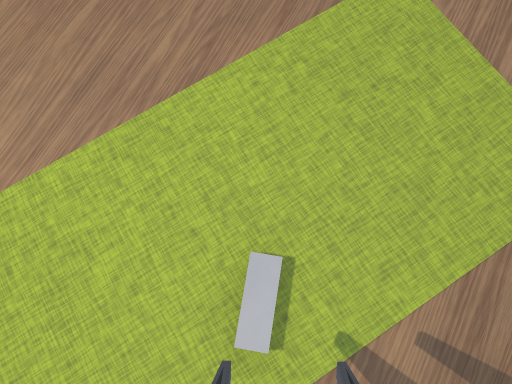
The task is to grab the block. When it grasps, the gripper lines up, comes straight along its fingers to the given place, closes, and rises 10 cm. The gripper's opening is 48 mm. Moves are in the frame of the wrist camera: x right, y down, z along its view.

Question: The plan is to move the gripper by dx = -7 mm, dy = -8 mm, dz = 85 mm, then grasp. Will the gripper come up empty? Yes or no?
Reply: No

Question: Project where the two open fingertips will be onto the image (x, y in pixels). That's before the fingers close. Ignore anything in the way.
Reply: (229, 294) and (298, 295)

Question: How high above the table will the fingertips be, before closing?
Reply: 10 mm
